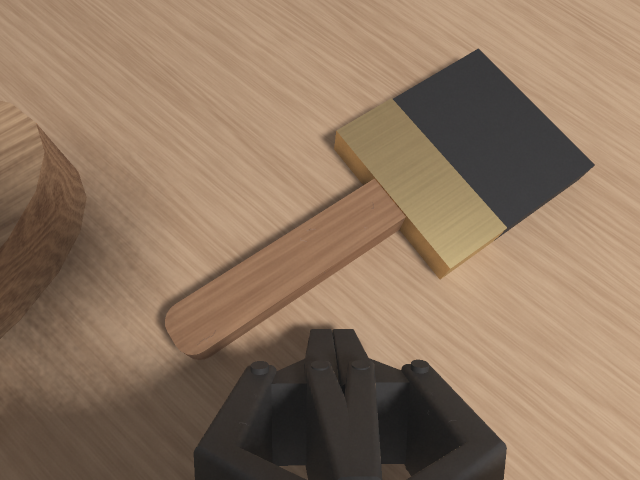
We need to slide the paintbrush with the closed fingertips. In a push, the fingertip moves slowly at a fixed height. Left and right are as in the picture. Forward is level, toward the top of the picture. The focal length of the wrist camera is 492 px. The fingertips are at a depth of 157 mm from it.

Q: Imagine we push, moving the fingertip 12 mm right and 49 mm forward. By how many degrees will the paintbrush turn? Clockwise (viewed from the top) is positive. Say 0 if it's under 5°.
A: 14

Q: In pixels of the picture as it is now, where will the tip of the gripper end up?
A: (364, 222)

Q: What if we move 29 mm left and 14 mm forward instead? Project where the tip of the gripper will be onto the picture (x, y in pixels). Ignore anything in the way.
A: (241, 318)

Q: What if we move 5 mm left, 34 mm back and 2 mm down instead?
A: (314, 479)

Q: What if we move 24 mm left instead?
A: (256, 362)

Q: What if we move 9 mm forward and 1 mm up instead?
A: (331, 335)

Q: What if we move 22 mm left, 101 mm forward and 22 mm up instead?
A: (268, 58)
